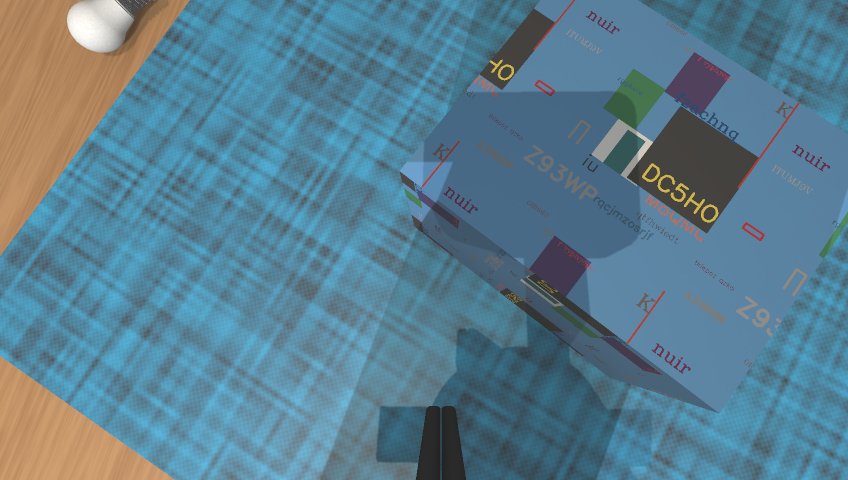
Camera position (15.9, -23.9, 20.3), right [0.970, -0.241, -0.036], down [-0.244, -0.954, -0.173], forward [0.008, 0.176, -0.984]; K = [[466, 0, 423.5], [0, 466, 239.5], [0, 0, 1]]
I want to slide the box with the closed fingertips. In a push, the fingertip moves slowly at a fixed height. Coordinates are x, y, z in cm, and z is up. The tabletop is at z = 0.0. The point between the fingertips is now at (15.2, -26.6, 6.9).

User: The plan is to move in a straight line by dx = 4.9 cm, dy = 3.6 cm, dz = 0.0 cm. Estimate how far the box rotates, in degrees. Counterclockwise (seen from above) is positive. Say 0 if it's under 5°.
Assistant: 0

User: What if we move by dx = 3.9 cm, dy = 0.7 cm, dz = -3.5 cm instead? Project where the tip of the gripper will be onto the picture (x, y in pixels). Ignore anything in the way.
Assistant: (544, 354)

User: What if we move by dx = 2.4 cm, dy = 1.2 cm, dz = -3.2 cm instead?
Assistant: (500, 352)

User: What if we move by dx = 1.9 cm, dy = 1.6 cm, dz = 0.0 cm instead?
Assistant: (493, 348)
